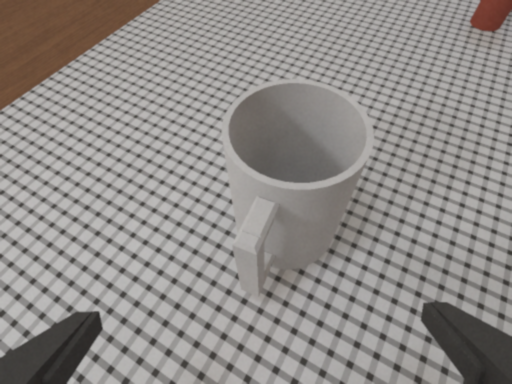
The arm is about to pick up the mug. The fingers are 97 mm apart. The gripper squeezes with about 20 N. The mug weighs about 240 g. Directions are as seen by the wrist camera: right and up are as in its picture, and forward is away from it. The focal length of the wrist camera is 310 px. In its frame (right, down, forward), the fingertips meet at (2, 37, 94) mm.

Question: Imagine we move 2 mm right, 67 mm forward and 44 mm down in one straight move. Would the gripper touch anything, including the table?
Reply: No

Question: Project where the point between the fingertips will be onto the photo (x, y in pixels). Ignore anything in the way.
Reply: (262, 348)

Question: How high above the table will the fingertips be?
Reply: 38 mm

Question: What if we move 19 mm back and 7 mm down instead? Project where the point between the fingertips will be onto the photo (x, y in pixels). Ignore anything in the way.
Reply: (262, 376)

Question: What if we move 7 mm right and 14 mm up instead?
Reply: (285, 269)
